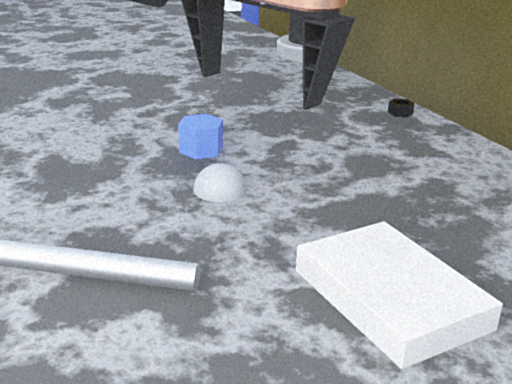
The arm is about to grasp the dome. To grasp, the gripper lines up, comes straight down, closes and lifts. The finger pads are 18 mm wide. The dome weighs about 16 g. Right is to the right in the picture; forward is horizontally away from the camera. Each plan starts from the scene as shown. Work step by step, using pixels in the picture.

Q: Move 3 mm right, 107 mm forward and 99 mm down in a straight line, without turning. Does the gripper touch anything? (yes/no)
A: Path of the gripper's tip: (258, 90) to (259, 151)
Height above the table: 101 mm to 2 mm
After 106 mm, a finger hits the hexagonal block at (222, 120).
Answer: yes

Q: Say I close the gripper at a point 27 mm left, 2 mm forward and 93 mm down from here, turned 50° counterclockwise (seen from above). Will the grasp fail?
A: Open fingertips: (161, 196) and (284, 192)
Their height above the table: 7 mm
Way in: clear.
The fingers overlap it by 10 mm from their tips.
They meet a corner or a slope.
That's too steep for friction to hold.
Answer: Yes.
